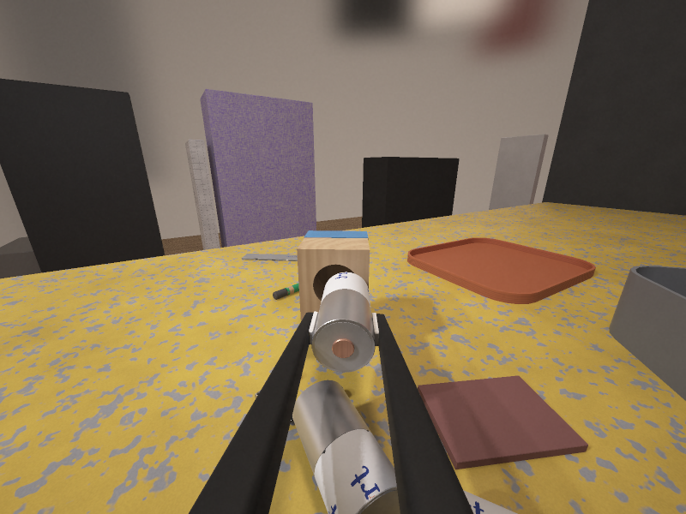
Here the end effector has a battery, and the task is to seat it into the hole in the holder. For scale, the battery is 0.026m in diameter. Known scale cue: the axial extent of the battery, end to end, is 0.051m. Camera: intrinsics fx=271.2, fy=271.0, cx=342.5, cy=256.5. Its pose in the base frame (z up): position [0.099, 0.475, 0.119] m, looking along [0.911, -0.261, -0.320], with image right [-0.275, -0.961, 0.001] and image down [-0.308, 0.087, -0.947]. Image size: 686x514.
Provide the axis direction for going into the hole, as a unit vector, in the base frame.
[0.95, -0.31, 0.00]
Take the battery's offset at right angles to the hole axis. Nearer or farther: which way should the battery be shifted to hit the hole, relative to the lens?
Nearer
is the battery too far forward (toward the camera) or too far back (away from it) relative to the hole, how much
too far back, 2.9 mm
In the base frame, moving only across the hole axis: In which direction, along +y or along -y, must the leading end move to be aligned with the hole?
+y
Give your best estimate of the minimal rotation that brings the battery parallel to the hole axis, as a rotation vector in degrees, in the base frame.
[0, 0, 0]
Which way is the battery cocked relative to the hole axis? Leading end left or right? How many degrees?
0°
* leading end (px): [346, 292]
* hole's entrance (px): [335, 286]
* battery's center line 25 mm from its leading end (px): [345, 315]
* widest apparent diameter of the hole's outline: 46 px
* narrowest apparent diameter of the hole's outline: 42 px
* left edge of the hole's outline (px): [313, 283]
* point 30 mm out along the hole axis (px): [331, 312]
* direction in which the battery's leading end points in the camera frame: [0.04, -0.32, 0.95]
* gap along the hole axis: 1.2 mm
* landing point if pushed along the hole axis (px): [346, 291]
